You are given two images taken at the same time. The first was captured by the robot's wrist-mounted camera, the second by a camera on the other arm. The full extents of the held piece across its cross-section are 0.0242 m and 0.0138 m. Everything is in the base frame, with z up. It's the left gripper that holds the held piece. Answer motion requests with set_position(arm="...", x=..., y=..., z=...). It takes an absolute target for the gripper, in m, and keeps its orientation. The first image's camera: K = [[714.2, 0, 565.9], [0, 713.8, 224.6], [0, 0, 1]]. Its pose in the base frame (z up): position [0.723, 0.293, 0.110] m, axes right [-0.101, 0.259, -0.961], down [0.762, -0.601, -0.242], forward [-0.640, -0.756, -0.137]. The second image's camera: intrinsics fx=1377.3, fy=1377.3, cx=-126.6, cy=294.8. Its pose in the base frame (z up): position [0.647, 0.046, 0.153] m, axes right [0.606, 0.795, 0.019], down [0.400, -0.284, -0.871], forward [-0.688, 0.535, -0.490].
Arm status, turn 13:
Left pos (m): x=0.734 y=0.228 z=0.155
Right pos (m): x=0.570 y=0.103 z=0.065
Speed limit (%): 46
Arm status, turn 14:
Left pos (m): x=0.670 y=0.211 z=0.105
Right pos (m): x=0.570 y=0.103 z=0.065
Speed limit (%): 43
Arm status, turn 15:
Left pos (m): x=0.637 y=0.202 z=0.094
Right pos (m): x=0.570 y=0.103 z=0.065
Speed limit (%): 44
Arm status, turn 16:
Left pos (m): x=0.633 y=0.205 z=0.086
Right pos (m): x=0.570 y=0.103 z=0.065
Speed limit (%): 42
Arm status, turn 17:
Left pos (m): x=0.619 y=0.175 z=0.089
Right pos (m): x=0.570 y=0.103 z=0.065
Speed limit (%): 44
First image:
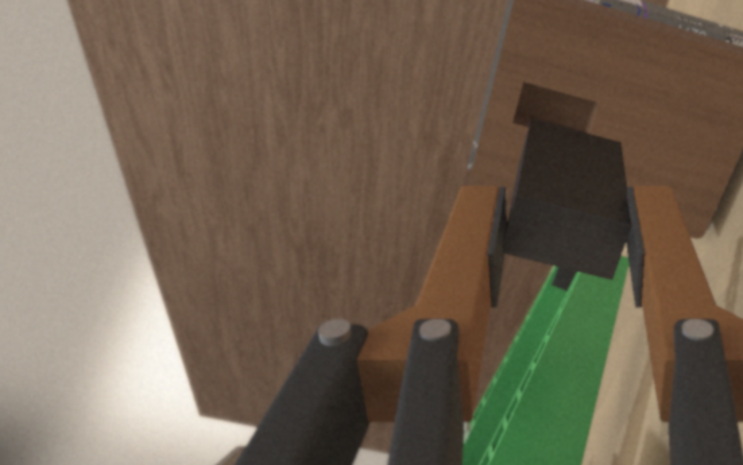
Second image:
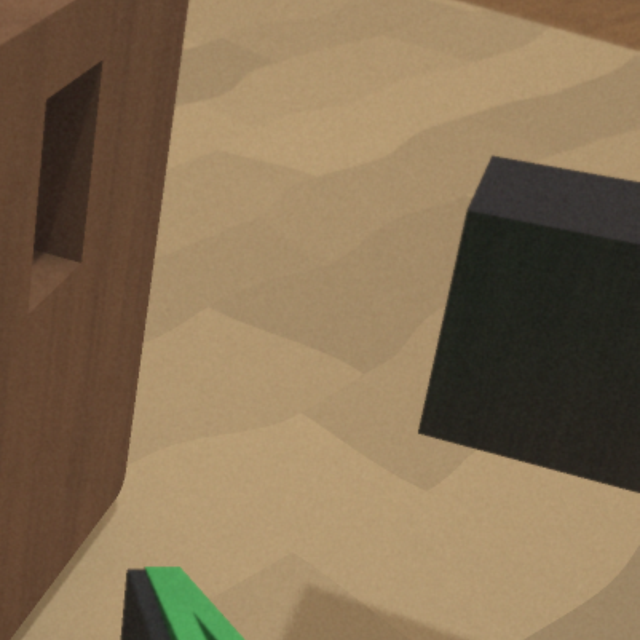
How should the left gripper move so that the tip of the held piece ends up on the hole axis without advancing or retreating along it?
set_position(arm="left", x=0.621, y=0.171, z=0.092)
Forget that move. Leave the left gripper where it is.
set_position(arm="left", x=0.619, y=0.175, z=0.089)
